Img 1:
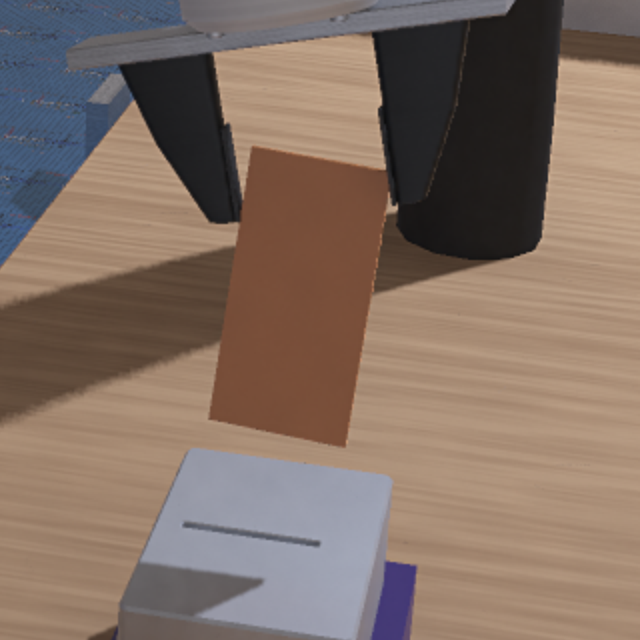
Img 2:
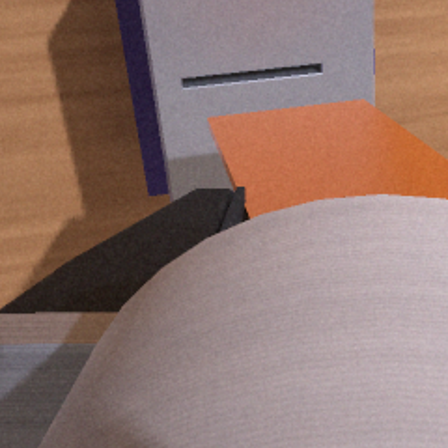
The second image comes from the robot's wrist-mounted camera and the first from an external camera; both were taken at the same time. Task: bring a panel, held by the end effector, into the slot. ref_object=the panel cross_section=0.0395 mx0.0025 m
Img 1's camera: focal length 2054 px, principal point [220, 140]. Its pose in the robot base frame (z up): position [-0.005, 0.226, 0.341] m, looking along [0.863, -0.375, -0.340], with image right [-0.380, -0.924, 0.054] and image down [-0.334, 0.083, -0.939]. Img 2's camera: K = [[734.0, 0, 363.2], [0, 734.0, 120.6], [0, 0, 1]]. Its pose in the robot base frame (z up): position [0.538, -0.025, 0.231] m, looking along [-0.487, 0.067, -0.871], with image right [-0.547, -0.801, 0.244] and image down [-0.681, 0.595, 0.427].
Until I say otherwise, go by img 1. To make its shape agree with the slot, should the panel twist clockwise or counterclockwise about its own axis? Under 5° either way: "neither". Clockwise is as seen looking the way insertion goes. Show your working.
Across its tip, its midline runs from [209, 418] to [345, 447]
Matched to the slot, that would run from [208, 418] to [345, 446]
So it's rolled about 1° clockwise
Answer: neither
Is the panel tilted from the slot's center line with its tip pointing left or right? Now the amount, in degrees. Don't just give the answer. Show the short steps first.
Tip at [277, 432]
50 mm back along its center line: [305, 261]
If it were straight, that would be at [288, 270]
The difference has a component of 16.2 px right
At about 3.63 px/mm, that's 16.2 / 3.63 = 4.5 mm
Its tail end leans asin(4.5 / 50) = 5° that way, so its tip points left
Answer: 5° left
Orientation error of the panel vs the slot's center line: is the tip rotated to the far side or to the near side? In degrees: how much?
10° to the near side
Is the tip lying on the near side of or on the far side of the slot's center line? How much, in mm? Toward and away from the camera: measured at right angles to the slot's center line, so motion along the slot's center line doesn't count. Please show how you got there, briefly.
Img 1: tip at [277, 432], slot at [250, 533]
Img 2: tip at [288, 112], slot at [253, 76]
Let g be the gap along the axis, d the offset away from img 1's camera, and s the offset to the right in img 1
s ≈ 5.5 mm
In img 1 it looks 28.5 mm out along the axis: 0.86 g + 0.51 d = 28.5
In img 2 it looks 11.1 mm out along the axis: 0.39 g - 0.92 d + 0.05 s = 11.1
Solving: g = 32.1 mm, d = 1.8 mm
Answer: 1.8 mm to the far side
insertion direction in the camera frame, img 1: [-0.05, 0.94, 0.34]
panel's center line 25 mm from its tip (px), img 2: [311, 139]
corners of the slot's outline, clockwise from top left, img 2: [181, 79], [321, 63], [321, 73], [182, 88]
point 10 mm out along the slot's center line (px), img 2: [257, 89]
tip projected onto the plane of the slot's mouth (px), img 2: [270, 66]
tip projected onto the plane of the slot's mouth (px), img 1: [269, 532]
